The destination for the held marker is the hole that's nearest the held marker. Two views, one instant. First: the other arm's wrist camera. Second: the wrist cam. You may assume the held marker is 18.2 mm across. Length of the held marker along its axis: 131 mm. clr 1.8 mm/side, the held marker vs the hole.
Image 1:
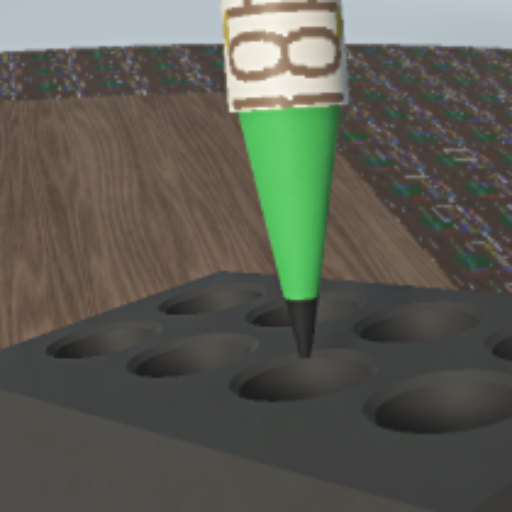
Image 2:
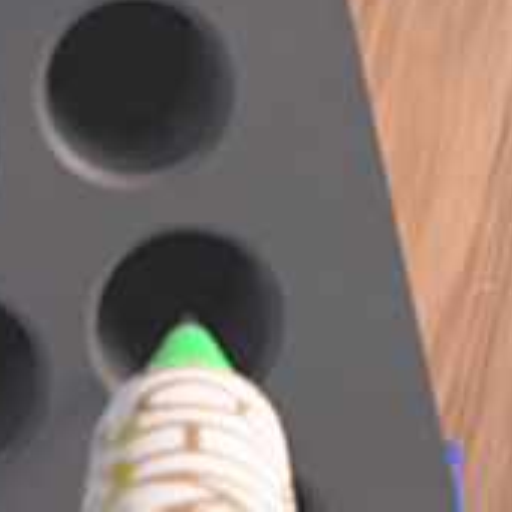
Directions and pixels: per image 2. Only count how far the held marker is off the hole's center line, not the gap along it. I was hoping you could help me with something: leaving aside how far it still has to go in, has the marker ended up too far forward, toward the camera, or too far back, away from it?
forward
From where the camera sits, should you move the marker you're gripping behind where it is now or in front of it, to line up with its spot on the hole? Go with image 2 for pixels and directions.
Behind
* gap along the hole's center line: 3.0 mm
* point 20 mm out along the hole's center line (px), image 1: (284, 251)
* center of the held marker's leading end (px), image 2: (187, 323)
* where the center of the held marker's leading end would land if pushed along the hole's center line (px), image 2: (185, 315)
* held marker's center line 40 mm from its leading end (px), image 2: (187, 462)
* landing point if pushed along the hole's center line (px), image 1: (307, 374)
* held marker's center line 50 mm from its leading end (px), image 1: (283, 36)
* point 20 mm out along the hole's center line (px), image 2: (206, 382)
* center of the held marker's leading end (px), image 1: (305, 356)
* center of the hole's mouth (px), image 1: (304, 373)
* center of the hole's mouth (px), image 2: (185, 323)
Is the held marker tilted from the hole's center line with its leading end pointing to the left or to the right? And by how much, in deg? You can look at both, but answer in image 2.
right, 6 degrees
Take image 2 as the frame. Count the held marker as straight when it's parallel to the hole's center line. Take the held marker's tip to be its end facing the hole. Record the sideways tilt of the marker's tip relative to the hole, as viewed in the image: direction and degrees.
Right, 6°
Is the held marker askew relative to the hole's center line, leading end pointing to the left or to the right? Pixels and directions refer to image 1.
left
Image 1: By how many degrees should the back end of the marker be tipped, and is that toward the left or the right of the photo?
6°, toward the left.
